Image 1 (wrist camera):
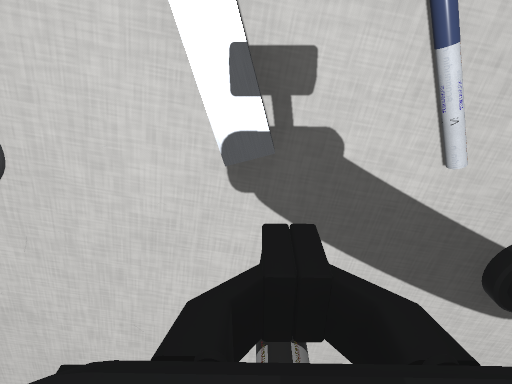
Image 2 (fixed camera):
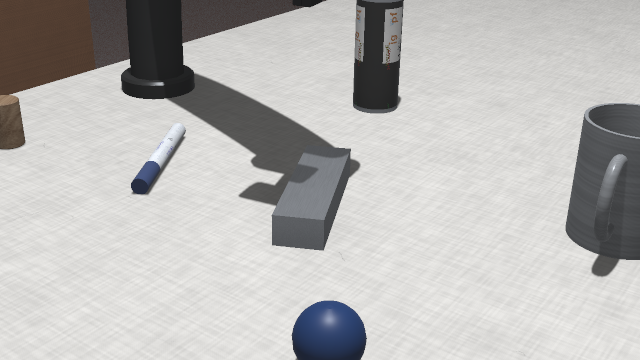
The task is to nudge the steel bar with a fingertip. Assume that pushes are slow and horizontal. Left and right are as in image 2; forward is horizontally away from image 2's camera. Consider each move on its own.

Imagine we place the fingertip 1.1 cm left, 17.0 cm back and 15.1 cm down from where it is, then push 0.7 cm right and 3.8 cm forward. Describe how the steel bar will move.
It slides along with almost no turn.

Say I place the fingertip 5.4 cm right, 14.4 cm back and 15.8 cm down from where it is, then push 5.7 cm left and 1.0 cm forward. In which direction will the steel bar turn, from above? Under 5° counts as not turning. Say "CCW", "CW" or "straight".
CW

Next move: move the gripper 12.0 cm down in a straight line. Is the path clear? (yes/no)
yes

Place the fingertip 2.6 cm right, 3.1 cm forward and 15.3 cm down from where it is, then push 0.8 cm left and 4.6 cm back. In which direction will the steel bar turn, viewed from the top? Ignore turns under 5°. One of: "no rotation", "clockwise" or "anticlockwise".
no rotation

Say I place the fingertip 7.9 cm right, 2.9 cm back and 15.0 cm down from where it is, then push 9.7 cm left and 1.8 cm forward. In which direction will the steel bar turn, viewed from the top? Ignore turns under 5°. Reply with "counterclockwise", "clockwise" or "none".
counterclockwise

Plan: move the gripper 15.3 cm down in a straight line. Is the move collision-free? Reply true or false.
false

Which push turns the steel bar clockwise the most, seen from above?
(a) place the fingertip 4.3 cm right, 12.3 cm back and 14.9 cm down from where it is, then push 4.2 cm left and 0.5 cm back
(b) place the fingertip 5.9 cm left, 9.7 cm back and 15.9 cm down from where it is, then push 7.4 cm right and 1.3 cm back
(a)

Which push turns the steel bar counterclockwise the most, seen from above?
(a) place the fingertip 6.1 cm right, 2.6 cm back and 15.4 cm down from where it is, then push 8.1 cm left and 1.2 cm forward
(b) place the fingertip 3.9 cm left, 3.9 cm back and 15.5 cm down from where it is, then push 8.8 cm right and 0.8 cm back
(a)

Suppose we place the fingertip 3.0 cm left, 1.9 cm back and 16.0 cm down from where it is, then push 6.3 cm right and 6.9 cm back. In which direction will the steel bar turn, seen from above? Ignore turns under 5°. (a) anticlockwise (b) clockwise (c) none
b

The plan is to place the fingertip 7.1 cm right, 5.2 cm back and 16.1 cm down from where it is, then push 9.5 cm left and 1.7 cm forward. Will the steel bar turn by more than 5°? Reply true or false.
true

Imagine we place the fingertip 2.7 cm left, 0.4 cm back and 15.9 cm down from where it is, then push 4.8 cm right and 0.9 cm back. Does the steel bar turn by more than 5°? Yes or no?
Yes

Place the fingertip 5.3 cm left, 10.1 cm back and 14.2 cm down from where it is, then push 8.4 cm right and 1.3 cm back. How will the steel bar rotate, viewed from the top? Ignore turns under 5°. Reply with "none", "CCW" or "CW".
CCW

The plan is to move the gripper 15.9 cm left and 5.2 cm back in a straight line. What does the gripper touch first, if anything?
Nothing

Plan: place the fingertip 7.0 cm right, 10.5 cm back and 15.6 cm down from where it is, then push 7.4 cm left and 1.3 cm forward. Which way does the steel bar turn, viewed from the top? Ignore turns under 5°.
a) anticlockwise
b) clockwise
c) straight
b
